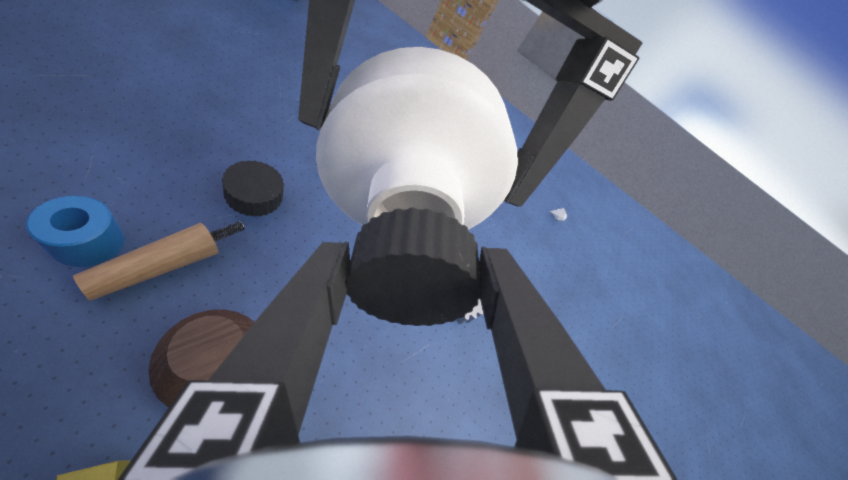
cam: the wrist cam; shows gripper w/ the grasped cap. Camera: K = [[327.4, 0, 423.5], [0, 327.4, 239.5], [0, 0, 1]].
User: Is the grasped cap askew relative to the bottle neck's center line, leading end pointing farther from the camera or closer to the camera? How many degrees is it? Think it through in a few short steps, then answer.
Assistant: If it were straight, the grasped cap would be seen about 52° from end-on
It's seen about 52° from end-on
Its tail end leans 52 - 52 = 0°
=> 0°
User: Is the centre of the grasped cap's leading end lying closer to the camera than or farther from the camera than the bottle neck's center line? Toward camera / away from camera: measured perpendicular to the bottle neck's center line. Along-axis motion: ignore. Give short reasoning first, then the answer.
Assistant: Leading end at [416, 251], bottle neck at [415, 221]
Gap along the axis ≈ 13.2 mm
Pushed straight on, it lands at [417, 225]
Its miss has a component of 3.8 px farther from the camera
Scale that way ≈ 1.78 px/mm
Offset = 3.8 / 1.78 = 2.1 mm
=> farther
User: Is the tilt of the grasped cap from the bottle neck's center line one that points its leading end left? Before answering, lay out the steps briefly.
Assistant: Leading end at [416, 251]
10 mm back along its center line: [414, 274]
If it were straight, that would be at [415, 274]
The difference has a component of 1.3 px left
At about 2.93 px/mm, that's 1.3 / 2.93 = 0.4 mm
Its tail end leans asin(0.4 / 10) = 2° that way, so its leading end points right
=> no
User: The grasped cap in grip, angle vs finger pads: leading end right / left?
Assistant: right
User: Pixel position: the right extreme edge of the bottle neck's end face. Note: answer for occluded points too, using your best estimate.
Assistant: [461, 223]
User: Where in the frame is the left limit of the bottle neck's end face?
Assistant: [367, 219]
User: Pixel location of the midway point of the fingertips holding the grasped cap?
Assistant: [414, 262]
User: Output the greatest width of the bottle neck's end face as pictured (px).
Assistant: 95
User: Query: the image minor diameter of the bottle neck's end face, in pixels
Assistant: 66
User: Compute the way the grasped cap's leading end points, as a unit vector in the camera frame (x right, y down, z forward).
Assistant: [0.05, -0.76, 0.65]
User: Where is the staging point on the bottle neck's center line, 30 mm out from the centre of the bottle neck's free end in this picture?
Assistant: [412, 288]
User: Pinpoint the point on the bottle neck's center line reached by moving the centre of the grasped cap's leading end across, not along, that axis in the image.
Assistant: [414, 248]
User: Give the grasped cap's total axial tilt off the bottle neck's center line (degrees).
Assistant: 3
